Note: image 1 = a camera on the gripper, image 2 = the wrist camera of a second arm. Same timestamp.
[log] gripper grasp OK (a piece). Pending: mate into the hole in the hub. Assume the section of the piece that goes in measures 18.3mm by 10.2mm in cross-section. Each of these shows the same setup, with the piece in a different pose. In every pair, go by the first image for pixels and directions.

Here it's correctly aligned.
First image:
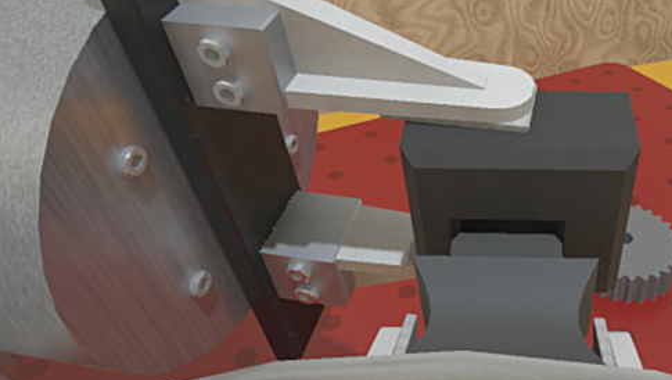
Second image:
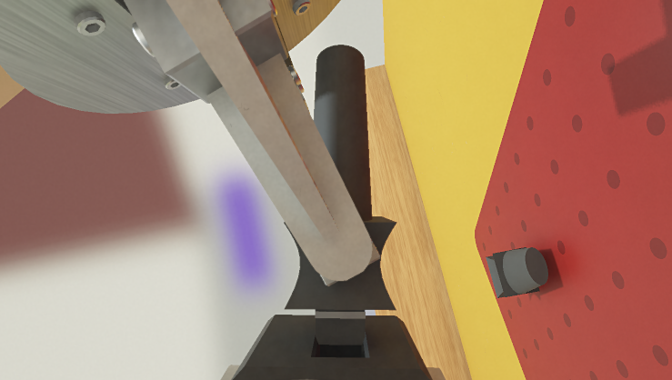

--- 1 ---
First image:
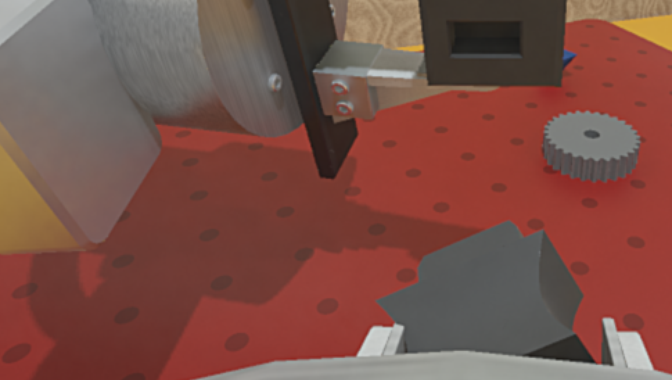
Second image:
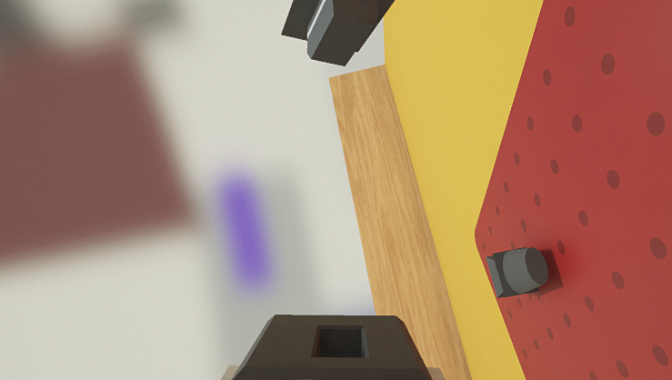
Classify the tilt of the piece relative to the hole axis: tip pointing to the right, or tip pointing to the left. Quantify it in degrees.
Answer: 13° left

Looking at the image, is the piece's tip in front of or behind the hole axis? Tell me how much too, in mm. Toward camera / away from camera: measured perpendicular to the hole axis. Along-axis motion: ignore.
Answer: 0 mm

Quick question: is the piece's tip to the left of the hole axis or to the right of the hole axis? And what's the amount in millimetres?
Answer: 2 mm right

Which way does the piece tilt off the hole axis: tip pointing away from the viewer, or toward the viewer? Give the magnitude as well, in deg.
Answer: 1° away
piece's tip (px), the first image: (476, 251)

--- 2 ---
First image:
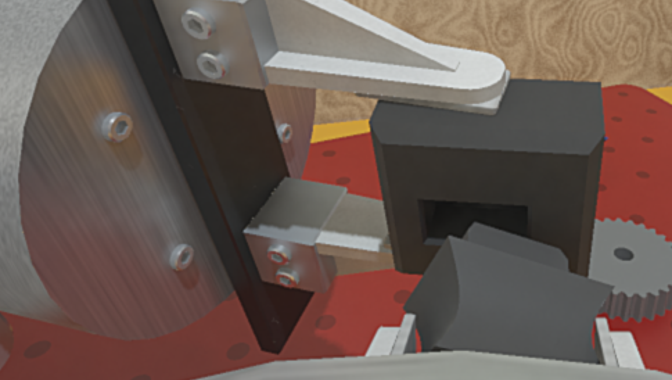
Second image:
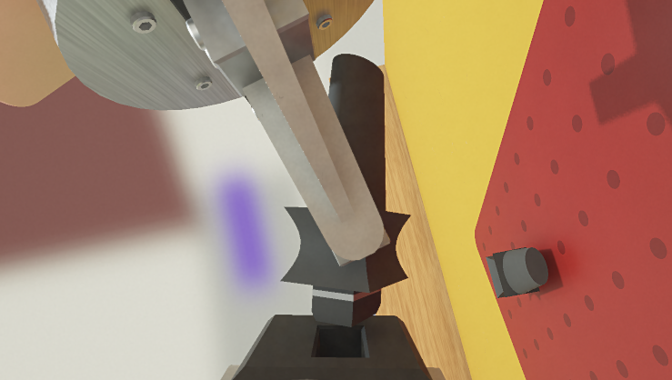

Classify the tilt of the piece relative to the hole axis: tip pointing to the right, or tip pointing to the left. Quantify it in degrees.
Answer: 4° left

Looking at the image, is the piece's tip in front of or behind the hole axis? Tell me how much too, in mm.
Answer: 1 mm behind

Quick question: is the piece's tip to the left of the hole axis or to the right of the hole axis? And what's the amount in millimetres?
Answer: 6 mm right

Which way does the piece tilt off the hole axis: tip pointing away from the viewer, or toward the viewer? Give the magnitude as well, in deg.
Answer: 2° toward

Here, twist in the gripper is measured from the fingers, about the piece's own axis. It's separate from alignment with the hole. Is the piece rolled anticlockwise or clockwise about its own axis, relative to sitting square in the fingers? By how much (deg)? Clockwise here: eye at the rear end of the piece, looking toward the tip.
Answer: 25° clockwise
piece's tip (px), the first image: (506, 250)
